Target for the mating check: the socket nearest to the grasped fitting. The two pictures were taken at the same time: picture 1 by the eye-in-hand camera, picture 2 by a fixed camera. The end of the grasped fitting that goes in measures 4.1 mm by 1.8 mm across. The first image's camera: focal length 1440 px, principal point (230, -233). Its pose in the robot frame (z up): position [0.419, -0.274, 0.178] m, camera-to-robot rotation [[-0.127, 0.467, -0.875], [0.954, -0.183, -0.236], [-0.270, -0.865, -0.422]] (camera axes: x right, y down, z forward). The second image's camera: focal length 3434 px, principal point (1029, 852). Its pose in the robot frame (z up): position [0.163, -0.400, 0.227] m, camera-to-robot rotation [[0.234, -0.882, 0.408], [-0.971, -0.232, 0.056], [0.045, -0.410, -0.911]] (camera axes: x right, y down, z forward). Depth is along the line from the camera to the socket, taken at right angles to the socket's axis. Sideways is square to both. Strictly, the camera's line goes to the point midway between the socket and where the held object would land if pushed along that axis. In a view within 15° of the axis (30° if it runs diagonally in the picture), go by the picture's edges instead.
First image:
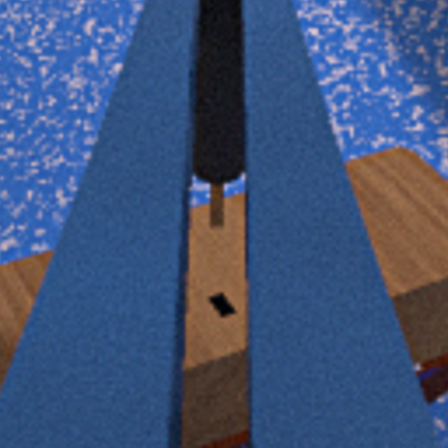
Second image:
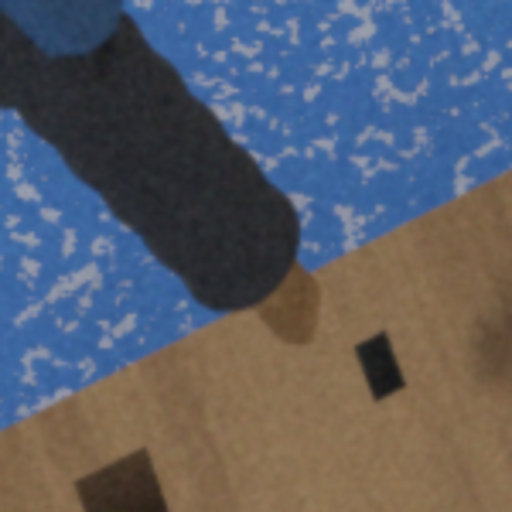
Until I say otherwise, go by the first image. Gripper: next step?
Tilt the grasped fitting's rear end 3° away from the camera, pivoting on its tip. Roll it 27° counterclockwise, as seen from its rear end. Shift the grasped fitting 0.7 mm right and 2.4 mm towards the camera. Then guide it straight in.
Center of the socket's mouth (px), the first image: (222, 305)
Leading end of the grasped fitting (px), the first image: (216, 219)
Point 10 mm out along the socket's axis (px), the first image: (221, 244)
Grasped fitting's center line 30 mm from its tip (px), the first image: (219, 30)
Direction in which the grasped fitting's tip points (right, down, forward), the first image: [-0.01, 0.94, 0.35]
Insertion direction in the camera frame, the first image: [0.00, 0.95, 0.31]
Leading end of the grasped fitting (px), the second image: (306, 318)
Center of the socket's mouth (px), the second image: (379, 366)
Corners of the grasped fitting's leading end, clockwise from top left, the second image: (299, 294), (322, 292), (313, 343), (290, 344)
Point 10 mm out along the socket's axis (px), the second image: (316, 300)
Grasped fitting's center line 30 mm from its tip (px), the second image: (70, 62)
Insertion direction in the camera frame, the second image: [0.24, 0.29, 0.93]
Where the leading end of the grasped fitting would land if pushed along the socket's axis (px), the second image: (385, 398)
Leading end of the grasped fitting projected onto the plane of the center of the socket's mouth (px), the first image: (217, 294)
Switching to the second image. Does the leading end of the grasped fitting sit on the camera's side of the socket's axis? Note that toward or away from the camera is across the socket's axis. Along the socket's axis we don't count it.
Yes
